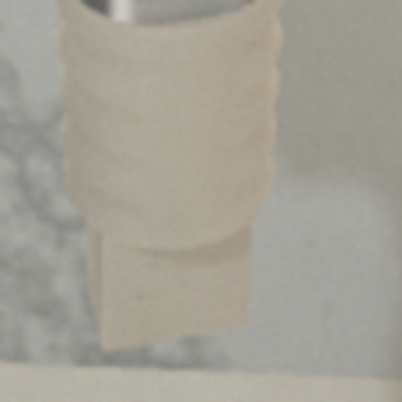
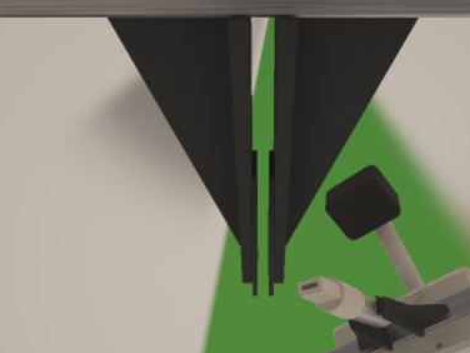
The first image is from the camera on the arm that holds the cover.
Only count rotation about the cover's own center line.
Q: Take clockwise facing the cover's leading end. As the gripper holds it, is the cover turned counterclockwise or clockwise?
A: clockwise
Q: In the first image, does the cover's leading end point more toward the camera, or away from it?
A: away
